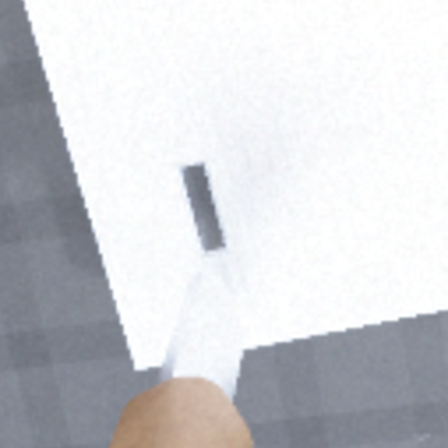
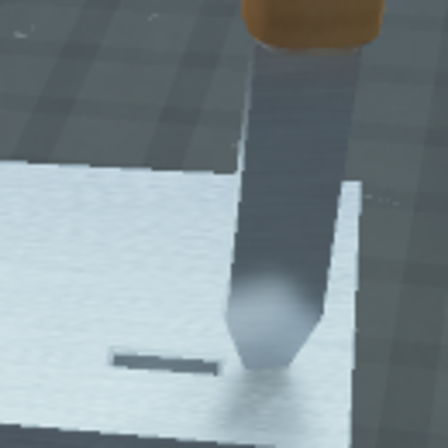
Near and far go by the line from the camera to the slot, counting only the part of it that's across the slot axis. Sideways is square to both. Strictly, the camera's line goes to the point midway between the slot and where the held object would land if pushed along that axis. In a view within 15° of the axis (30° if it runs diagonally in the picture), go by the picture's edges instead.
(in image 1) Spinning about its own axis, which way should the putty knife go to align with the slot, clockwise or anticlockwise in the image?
It should go clockwise.

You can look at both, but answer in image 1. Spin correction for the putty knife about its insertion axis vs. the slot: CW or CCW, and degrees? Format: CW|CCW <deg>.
CW 16

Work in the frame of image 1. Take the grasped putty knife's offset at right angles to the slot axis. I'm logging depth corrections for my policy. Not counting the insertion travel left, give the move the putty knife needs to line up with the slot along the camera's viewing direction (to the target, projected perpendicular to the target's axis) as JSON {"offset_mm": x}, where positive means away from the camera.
{"offset_mm": -11.0}

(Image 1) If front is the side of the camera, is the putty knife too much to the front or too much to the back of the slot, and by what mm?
Too much to the back, 11.0 mm.

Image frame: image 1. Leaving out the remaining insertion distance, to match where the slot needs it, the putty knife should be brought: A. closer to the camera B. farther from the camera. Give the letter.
A

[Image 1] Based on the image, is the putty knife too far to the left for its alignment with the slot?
No

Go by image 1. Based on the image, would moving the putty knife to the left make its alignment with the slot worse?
No

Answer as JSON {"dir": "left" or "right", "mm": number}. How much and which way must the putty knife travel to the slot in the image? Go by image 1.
{"dir": "left", "mm": 6.8}
